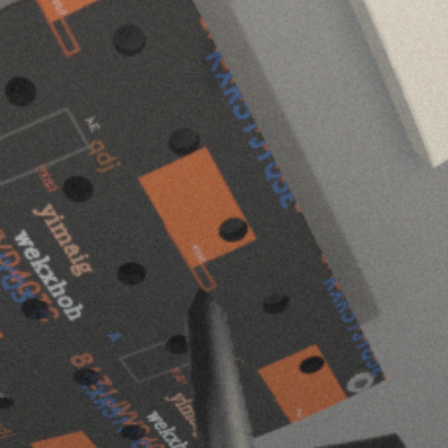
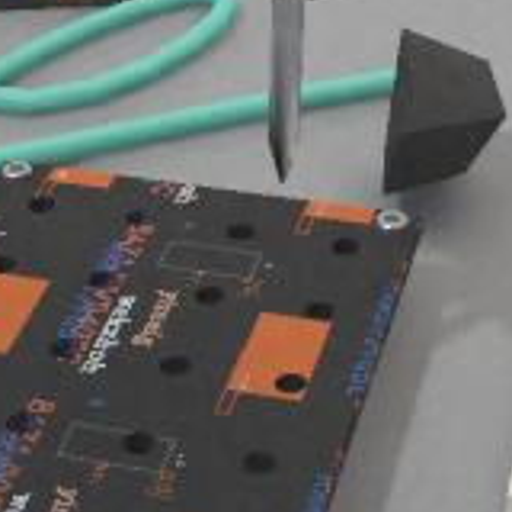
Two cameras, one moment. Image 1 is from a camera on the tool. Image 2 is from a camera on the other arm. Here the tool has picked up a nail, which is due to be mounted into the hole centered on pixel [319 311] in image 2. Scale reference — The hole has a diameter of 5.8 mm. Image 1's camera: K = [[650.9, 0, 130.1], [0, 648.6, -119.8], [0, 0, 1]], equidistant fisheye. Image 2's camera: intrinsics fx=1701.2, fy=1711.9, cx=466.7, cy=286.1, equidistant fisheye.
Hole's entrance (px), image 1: x=184, y=141
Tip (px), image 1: x=200, y=290
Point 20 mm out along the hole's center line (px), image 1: x=194, y=190
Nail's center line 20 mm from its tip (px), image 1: x=214, y=374
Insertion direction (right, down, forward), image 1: [0.00, 0.01, 1.00]
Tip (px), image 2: x=282, y=183
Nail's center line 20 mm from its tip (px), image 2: x=285, y=77
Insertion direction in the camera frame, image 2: [-0.05, 0.80, 0.59]
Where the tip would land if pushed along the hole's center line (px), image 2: x=285, y=335
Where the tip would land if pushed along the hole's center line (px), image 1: x=183, y=188

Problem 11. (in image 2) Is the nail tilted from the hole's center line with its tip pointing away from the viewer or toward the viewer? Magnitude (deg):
4 deg toward

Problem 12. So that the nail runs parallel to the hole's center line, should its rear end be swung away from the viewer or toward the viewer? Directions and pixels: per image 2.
Toward

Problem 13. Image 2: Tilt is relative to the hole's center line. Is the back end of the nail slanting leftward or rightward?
It slants rightward.

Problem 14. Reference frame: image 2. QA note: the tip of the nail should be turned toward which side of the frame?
Right

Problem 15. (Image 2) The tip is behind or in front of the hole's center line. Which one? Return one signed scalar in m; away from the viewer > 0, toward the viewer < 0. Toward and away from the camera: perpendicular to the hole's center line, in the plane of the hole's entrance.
-0.0072

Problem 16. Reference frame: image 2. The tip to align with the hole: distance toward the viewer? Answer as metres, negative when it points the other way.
-0.0072
